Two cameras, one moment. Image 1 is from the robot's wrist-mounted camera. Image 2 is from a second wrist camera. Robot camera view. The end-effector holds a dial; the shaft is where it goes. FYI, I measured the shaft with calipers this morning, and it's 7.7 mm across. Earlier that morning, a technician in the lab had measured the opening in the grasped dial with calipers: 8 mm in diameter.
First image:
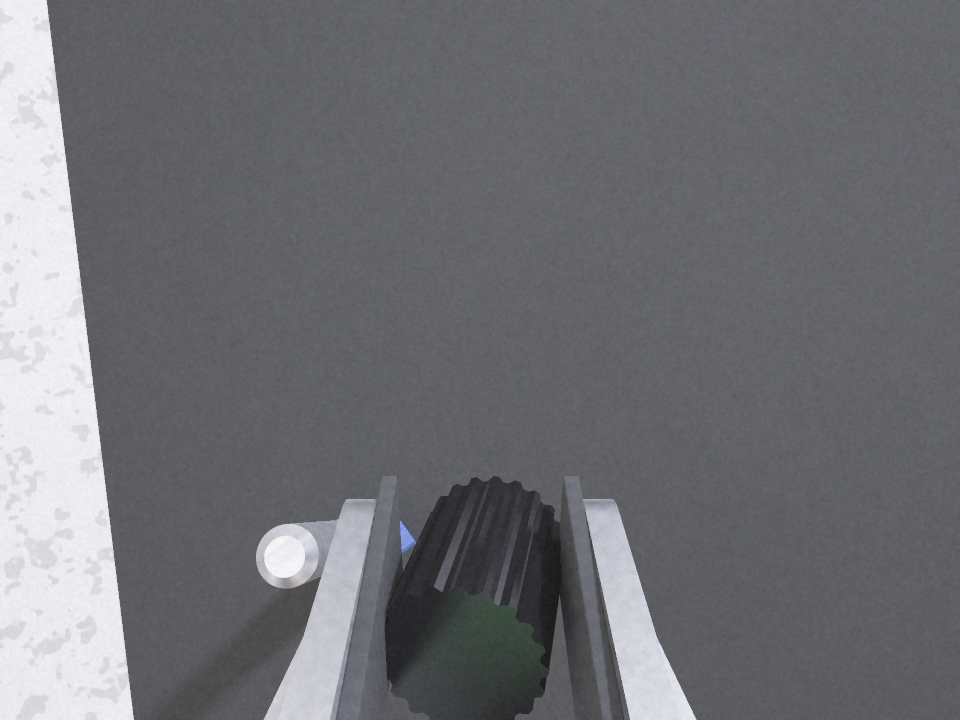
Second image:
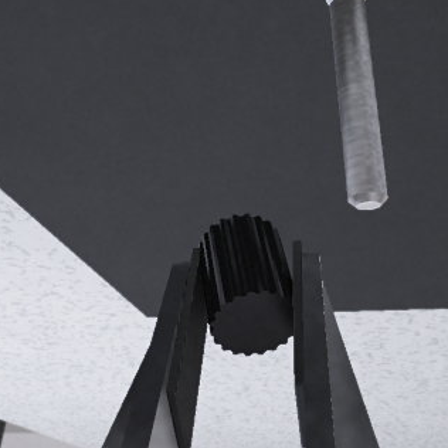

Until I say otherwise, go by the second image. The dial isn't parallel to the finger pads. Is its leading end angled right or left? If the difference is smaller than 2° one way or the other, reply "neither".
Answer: left
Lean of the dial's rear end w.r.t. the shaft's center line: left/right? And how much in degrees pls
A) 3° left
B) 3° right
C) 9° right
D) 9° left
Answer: C
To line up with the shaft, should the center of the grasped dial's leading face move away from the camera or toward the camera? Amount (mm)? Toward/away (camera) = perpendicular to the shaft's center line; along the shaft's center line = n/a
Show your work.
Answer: The second image: leading end at (239, 246), shaft at (368, 205)
The first image: leading end at (495, 538), shaft at (284, 556)
Let g be the gap along the axis, d the offset away from the second image's camera, and s the offset to the right in the second image
s ≈ -25.2 mm
In the second image it looks 5.3 mm out along the axis: 0.95 g + 0.32 d + 0.03 s = 5.3
In the first image it looks 3.6 mm across the axis (down is positive): -0.97 d - 0.26 s = 3.6
Solving: g = 5.3 mm, d = 3.0 mm
Final answer: 3.0 mm toward
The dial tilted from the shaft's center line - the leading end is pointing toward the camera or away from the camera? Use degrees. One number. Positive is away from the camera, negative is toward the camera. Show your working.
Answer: If it were straight, the dial would be seen about 73° from end-on
It's seen about 42° from end-on
Its rear end leans 73 - 42 = 31° toward the camera, so its leading end points away from the camera
Final answer: 31
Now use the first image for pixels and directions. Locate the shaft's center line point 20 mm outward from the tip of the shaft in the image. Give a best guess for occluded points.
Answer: (232, 569)
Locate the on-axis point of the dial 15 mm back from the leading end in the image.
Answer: (470, 624)
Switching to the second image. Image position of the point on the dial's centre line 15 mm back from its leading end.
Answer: (251, 302)
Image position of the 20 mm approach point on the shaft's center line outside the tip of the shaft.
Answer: (379, 310)
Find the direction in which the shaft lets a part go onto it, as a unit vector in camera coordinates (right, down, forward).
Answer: [-0.05, -0.91, 0.42]
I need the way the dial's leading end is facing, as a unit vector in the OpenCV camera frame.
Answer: [-0.18, -0.55, 0.82]
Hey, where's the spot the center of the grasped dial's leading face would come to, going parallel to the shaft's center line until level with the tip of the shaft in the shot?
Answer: (238, 219)
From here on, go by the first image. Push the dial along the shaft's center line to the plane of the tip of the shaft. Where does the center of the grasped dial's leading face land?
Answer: (494, 537)
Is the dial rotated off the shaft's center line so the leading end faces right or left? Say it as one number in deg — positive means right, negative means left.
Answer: 10
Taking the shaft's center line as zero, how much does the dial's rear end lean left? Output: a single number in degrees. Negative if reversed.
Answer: 10
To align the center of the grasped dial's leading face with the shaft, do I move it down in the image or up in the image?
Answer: down
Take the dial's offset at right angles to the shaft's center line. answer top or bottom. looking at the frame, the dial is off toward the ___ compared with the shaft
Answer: top
